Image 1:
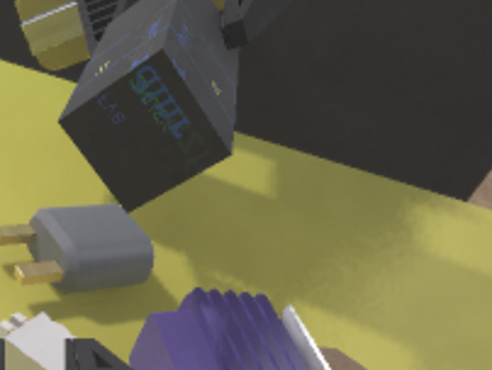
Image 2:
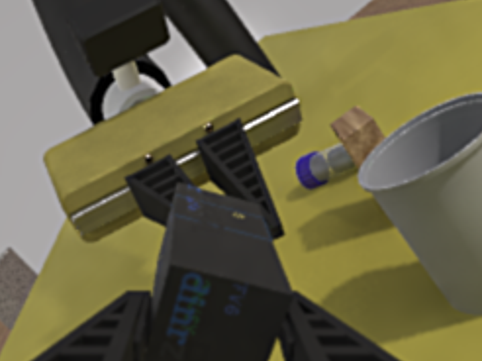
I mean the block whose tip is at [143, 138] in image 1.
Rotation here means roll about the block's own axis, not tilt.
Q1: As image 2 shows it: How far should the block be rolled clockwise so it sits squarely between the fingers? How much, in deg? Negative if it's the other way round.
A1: -16

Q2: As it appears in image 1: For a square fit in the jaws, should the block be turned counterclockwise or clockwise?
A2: clockwise

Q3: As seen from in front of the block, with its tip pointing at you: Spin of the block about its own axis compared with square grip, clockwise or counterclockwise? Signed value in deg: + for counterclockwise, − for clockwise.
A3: 16
